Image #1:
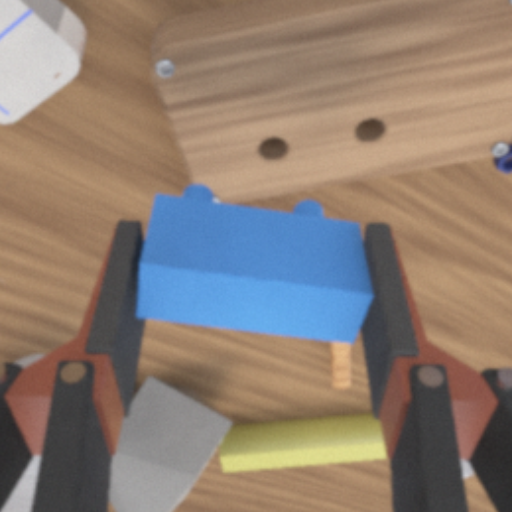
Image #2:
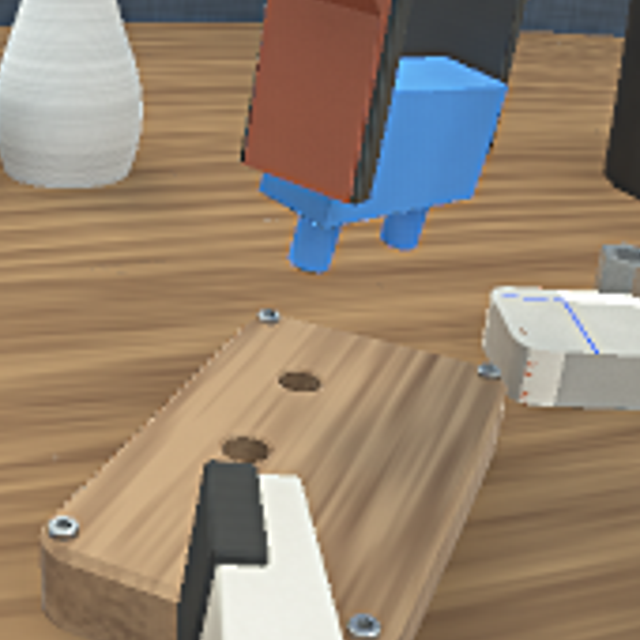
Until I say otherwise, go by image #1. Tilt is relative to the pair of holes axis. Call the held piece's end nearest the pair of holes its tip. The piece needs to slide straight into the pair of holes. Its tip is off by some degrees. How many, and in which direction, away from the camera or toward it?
9 degrees, away from the camera.
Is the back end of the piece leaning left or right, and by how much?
Left, 2°
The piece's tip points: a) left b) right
b
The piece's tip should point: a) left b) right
a
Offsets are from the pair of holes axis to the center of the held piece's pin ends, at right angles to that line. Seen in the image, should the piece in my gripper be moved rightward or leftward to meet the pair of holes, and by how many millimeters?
Rightward, 23.2 mm
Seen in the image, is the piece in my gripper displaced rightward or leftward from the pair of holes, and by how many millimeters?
Leftward, 23.2 mm
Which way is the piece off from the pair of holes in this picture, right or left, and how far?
Left, 23.2 mm
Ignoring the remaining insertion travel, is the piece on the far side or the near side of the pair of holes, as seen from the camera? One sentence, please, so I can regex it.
It is on the near side.
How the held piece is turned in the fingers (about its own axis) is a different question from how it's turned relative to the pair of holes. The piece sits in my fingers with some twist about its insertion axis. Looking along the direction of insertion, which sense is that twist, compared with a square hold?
Clockwise
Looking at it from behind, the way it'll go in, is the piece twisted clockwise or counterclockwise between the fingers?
clockwise
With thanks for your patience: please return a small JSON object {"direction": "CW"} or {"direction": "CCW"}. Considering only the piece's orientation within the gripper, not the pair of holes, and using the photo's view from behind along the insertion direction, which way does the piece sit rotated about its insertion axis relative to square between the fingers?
{"direction": "CW"}
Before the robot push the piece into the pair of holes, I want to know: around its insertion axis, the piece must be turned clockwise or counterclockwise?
Counterclockwise
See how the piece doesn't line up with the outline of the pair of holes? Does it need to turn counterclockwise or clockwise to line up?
counterclockwise
